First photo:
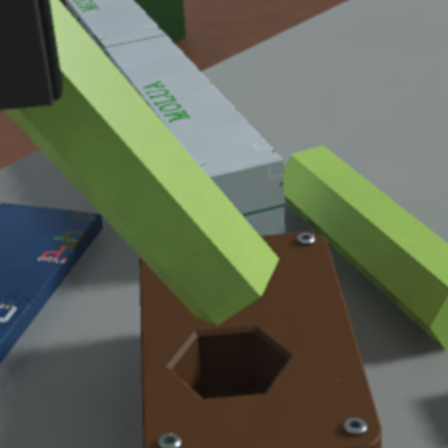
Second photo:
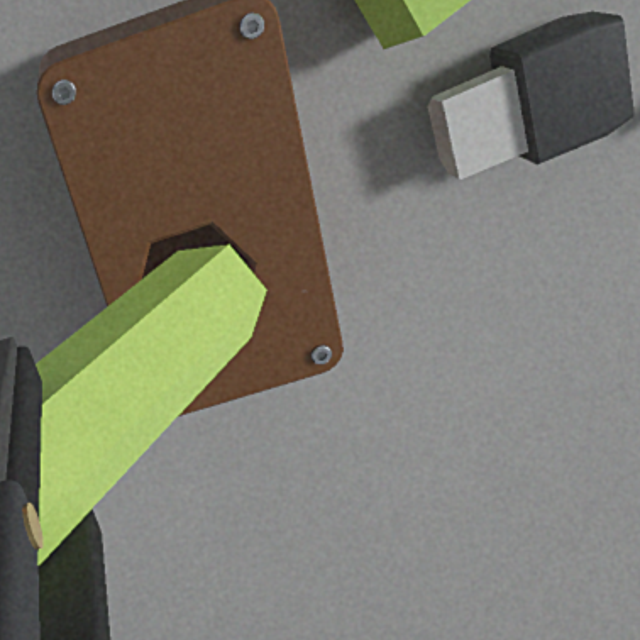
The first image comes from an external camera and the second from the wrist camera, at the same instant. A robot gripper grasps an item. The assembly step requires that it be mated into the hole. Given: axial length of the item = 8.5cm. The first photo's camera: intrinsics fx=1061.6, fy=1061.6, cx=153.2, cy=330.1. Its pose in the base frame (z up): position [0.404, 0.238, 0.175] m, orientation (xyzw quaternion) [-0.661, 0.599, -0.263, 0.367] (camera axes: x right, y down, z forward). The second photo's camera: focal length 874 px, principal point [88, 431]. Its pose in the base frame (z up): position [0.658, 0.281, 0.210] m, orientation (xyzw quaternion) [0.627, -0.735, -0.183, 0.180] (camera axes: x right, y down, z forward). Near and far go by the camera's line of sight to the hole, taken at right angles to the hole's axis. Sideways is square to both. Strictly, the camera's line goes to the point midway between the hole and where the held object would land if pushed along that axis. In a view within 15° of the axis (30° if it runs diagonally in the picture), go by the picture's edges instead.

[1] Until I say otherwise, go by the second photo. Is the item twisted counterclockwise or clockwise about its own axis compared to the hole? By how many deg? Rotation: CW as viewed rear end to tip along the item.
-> 0 degrees
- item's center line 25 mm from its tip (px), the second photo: [155, 349]
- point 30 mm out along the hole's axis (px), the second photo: [216, 338]
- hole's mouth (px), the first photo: [229, 360]
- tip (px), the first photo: [236, 287]
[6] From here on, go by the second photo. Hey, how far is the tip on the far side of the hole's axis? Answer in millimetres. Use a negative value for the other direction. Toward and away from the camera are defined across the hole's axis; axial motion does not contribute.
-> -3
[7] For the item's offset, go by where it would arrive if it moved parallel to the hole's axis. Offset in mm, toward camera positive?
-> 3 mm
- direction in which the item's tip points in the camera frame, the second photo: [0.53, -0.50, 0.69]
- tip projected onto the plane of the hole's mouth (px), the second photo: [201, 266]
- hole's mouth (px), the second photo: [194, 283]
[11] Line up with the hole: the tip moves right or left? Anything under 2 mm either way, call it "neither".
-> left
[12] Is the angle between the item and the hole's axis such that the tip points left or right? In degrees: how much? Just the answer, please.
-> 33 degrees right
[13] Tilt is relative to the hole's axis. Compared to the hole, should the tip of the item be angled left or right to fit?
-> Left.
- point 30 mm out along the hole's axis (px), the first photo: [222, 246]
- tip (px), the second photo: [214, 294]
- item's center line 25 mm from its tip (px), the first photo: [163, 205]
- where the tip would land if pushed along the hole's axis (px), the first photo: [239, 350]
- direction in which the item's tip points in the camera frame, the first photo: [0.63, 0.66, 0.40]
